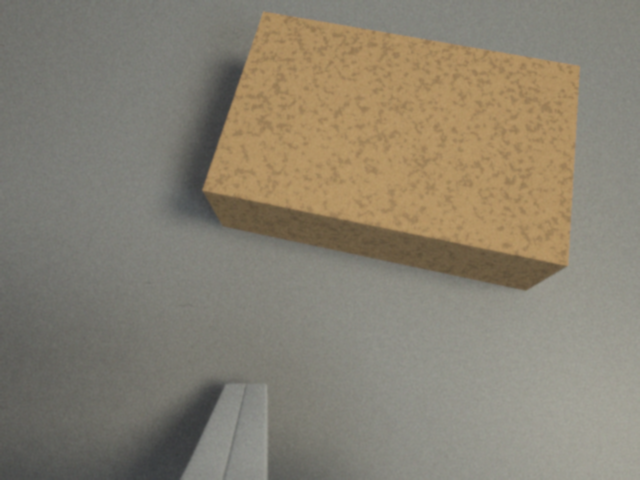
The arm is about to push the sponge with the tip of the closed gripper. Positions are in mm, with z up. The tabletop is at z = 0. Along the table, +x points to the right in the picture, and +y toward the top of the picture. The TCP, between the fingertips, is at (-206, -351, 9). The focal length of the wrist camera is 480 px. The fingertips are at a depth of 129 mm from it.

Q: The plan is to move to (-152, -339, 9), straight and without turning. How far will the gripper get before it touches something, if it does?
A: All the way

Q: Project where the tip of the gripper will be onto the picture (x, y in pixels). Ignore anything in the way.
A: (445, 342)

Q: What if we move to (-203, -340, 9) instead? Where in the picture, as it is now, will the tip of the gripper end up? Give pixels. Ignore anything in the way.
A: (259, 345)

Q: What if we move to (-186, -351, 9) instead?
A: (324, 388)

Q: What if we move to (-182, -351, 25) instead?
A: (341, 385)
